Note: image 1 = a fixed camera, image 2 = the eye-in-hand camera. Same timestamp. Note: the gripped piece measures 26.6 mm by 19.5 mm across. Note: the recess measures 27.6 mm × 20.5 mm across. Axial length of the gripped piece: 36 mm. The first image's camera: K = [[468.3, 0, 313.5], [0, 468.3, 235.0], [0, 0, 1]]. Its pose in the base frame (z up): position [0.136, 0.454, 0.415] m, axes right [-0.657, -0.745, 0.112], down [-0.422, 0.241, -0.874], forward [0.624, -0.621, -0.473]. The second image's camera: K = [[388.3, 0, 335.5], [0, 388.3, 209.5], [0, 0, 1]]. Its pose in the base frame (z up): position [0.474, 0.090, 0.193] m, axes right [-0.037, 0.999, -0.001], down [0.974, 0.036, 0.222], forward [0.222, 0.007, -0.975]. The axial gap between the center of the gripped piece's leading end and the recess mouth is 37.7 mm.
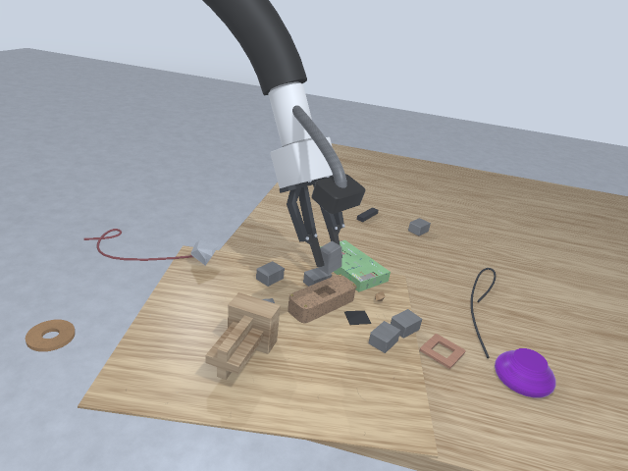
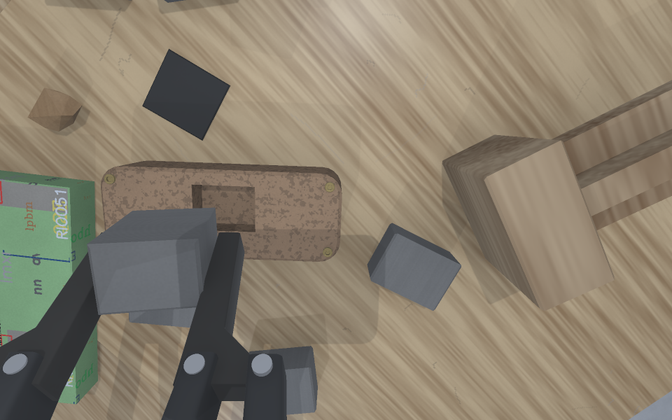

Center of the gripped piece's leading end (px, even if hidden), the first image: (330, 268)
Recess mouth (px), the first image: (324, 291)
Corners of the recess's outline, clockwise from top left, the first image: (313, 290), (327, 285), (336, 291), (322, 298)
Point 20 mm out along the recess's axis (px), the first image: (326, 279)
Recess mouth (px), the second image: (223, 208)
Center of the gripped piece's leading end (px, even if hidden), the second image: (178, 235)
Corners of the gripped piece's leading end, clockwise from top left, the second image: (136, 212), (212, 209), (216, 257), (143, 261)
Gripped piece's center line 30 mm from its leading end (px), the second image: (154, 269)
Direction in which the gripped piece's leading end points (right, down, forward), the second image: [-0.17, -0.24, 0.96]
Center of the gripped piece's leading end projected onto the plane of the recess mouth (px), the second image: (211, 211)
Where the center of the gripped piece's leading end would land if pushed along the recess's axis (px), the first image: (326, 289)
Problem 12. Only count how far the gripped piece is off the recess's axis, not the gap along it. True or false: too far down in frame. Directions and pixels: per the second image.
True
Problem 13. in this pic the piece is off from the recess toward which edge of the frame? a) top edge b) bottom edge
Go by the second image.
b
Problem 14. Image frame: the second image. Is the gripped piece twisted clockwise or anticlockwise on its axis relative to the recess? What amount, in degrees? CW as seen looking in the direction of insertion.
Anticlockwise, 2°
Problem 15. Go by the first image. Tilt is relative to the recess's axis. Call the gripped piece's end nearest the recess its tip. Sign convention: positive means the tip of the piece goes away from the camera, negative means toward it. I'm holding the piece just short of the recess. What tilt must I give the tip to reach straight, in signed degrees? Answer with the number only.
-7
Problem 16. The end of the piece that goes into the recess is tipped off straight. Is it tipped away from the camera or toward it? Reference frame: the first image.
away
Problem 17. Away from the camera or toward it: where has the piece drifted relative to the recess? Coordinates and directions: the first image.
Away from it
